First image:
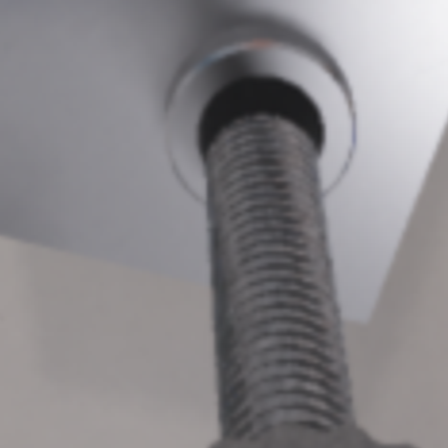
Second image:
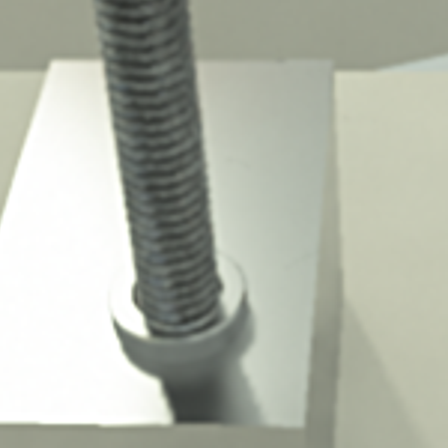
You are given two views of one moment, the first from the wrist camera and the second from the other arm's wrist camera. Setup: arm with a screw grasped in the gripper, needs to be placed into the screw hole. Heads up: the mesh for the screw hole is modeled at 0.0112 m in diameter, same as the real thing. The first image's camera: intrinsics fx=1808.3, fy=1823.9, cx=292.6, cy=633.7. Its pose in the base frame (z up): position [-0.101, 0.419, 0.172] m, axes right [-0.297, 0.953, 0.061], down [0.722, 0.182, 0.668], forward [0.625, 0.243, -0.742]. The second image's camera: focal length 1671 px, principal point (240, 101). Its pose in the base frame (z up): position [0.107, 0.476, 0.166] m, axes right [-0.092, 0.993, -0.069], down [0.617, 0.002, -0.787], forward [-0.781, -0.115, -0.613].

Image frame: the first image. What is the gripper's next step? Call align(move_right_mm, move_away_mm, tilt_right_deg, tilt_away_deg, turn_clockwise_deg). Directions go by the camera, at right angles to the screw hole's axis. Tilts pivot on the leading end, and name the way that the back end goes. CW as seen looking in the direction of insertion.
align(0.2, -2.6, 0, 0, 0)
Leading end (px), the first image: (261, 164)
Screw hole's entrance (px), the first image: (261, 136)
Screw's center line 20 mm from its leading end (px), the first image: (273, 286)
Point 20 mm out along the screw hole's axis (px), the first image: (273, 256)
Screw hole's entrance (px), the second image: (176, 290)
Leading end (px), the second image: (179, 304)
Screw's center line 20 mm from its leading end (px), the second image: (163, 174)
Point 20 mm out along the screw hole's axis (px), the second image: (159, 160)
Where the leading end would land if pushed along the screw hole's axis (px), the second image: (180, 305)
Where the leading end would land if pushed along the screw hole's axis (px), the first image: (261, 163)
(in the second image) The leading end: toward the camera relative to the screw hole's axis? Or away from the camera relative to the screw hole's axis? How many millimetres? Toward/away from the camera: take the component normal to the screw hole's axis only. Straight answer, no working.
2.6 mm toward
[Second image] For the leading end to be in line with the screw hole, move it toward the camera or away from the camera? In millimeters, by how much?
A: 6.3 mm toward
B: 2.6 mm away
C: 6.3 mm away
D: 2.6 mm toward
B
